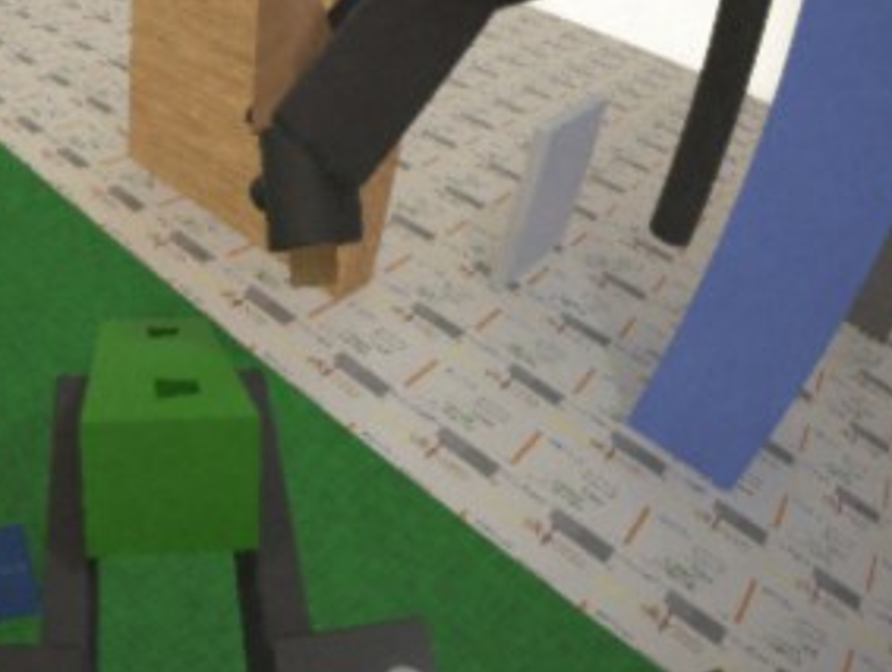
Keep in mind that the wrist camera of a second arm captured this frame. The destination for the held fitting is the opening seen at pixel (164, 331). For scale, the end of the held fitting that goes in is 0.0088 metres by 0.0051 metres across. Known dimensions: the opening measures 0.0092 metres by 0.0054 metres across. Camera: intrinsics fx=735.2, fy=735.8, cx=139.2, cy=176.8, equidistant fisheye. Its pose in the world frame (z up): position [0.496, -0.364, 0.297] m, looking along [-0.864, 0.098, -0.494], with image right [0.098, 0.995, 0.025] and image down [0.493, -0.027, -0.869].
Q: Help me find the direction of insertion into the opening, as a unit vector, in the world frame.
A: [0.50, 0.00, -0.86]
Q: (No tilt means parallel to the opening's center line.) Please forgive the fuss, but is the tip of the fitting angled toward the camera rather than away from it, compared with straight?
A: Yes
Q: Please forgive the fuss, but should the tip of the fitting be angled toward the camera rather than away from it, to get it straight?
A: No
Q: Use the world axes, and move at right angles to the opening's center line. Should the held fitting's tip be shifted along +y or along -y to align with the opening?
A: -y
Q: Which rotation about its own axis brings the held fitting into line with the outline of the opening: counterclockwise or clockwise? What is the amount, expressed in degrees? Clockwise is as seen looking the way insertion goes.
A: Hard to tell from this view: probably between 49° clockwise and 20° clockwise. A closer look or another angle would help.
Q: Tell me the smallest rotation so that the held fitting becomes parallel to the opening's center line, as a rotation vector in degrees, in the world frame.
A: [-1, 10, 0]
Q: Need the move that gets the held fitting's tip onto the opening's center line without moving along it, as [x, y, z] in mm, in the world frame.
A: [-0.9, -26.3, -0.5]
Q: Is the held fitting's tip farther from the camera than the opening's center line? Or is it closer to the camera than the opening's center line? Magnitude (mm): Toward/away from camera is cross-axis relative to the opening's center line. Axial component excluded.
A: Hard to tell from this view: probably between 4.0 mm closer and 7.0 mm farther. I'd look again from closer, or from another side.
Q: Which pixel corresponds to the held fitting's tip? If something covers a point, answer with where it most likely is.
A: [318, 285]
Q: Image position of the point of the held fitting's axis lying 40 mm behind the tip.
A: [296, 59]
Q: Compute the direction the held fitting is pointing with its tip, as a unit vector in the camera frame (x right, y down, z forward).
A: [0.06, 0.98, -0.18]
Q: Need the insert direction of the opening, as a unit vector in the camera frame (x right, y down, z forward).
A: [0.03, 1.00, -0.01]
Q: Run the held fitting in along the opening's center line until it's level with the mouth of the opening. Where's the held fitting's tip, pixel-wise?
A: [318, 322]
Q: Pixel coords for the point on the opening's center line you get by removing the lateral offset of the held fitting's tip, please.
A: [163, 293]
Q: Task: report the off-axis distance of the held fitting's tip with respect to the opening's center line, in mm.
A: 26.3 mm
